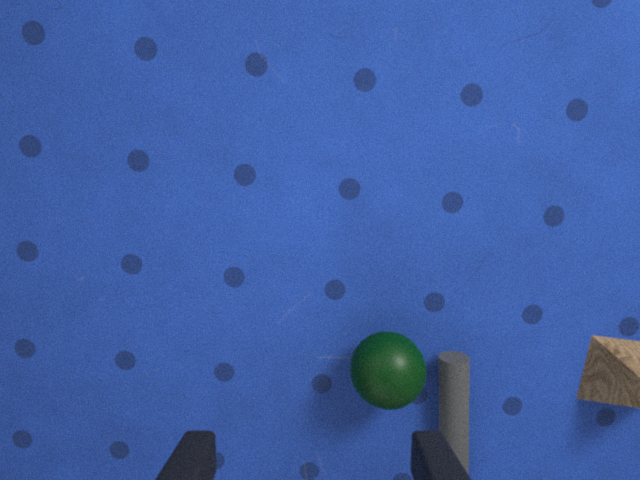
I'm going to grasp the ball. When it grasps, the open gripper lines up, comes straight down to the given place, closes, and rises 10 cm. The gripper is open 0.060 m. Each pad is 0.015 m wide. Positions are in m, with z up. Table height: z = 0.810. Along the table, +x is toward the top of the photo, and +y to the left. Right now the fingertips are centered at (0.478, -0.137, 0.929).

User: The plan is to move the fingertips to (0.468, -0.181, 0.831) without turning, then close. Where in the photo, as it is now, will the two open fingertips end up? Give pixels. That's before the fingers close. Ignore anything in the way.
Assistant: (340, 351) and (450, 351)

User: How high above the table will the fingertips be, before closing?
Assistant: 0.021 m

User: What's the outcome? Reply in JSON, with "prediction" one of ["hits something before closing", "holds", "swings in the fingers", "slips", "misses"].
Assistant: {"prediction": "holds"}

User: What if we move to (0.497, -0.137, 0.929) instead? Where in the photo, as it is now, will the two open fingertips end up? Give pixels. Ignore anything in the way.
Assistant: (213, 396) and (412, 396)

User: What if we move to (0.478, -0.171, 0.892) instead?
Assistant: (322, 390) and (474, 390)

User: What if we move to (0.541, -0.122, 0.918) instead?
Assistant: (166, 245) and (360, 245)

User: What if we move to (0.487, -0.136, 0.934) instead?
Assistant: (206, 435) and (412, 434)
